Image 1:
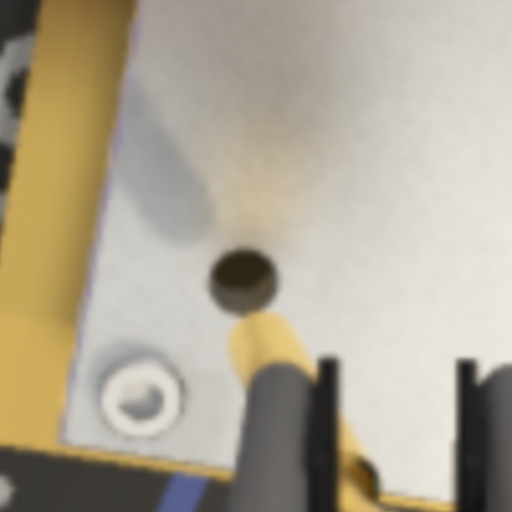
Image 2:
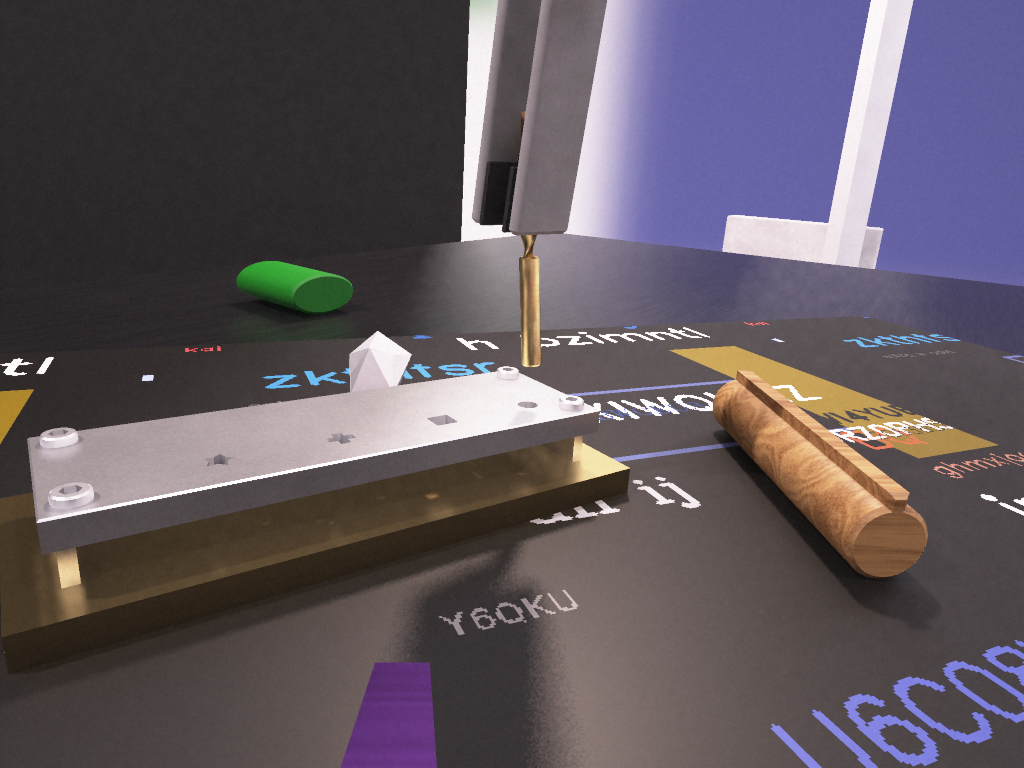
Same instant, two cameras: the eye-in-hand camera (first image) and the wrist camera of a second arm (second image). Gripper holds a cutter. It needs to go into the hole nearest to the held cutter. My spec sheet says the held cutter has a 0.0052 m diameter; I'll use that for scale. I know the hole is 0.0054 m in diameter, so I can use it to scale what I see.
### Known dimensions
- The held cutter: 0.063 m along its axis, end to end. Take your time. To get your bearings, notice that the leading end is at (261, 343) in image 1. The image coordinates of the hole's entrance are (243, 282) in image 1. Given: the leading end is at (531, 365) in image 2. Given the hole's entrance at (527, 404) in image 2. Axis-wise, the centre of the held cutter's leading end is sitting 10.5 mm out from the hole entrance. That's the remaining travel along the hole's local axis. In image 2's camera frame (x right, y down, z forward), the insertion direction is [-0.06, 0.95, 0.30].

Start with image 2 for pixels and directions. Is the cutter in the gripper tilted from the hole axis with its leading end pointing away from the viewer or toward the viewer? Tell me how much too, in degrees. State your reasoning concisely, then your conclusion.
If it were straight, the cutter would be seen about 74° from end-on
It's seen about 78° from end-on
Its tail end leans 78 - 74 = 4° away from the viewer, so its leading end points toward the viewer
So: Toward, 4°
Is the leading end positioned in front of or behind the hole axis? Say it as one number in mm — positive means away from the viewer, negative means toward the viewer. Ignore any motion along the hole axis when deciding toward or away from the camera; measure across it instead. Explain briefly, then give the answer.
Image 2: leading end at (531, 365), hole at (527, 404)
Image 1: leading end at (261, 343), hole at (243, 282)
Let g be the gap along the axis, d the offset away from image 2's camera, and s the offset to the right in image 2
s ≈ 0.2 mm
In image 2 it looks 10.4 mm out along the axis: 0.94 g + 0.33 d = 10.4
In image 1 it looks 4.5 mm out along the axis: 0.31 g + 0.8 d + 0.51 s = 4.5
Solving: g = 10.6 mm, d = 1.4 mm
So: +1.4
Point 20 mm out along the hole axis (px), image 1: (258, 374)
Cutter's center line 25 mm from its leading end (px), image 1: (330, 474)
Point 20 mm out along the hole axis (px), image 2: (532, 331)
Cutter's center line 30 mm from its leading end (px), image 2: (528, 249)
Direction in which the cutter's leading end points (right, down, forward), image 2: [0.03, 0.97, 0.23]
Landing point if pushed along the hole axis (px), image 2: (528, 403)
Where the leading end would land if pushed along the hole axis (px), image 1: (253, 297)
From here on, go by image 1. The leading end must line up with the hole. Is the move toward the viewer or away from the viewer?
Toward
